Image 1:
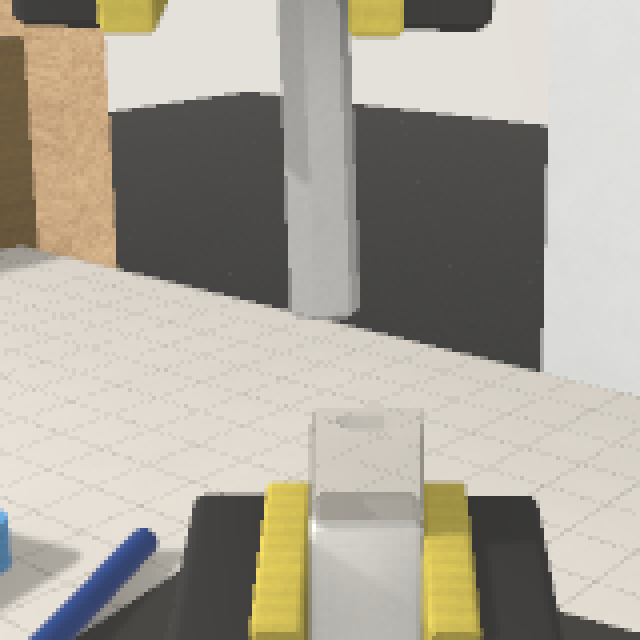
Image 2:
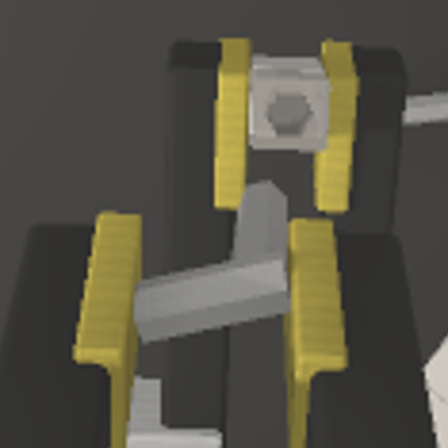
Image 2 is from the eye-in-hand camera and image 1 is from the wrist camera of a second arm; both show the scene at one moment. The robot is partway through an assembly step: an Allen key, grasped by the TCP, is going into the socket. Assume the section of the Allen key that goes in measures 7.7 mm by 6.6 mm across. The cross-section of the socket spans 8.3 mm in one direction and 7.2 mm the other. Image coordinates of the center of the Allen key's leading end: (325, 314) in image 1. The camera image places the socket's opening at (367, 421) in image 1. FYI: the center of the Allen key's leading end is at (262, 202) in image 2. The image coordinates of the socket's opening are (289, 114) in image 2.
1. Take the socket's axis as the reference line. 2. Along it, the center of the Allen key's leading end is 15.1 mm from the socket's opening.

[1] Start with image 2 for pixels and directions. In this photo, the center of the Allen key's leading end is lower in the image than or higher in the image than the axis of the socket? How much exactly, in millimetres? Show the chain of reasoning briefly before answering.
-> Tip at (262, 202), socket at (289, 114)
Gap along the axis ≈ 15.1 mm
Pushed straight in, it lands at (260, 179)
Its miss has a component of 64.6 px toward the bottom of the picture
Scale that way ≈ 5.89 px/mm
Offset = 64.6 / 5.89 = 11.0 mm
Answer: 11.0 mm lower

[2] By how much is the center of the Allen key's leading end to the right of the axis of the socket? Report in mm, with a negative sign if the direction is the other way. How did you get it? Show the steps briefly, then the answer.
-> Tip at (262, 202), socket at (289, 114)
Gap along the axis ≈ 15.1 mm
Pushed straight in, it lands at (260, 179)
Its miss has a component of 29.6 px to the left
Scale that way ≈ 6.01 px/mm
Offset = 29.6 / 6.01 = 4.9 mm
Answer: -4.9

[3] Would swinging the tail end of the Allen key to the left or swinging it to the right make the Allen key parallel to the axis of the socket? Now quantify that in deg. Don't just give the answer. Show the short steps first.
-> Tip at (262, 202)
30 mm back along its center line: (259, 257)
If it were straight, that would be at (268, 261)
The difference has a component of 9.4 px to the left
At about 7.54 px/mm, that's 9.4 / 7.54 = 1.2 mm
Its tail end leans asin(1.2 / 30) = 2° that way, so its tip points to the right
Answer: 2 degrees right
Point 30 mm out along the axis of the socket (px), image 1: (368, 167)
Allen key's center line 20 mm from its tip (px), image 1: (318, 128)
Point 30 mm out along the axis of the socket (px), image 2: (299, 155)
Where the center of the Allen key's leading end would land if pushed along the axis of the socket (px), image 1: (325, 449)

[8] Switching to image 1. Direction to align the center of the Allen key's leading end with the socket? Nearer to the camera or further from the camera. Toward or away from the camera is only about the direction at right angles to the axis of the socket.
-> Further

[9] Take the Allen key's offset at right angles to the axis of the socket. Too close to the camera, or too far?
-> Too close.
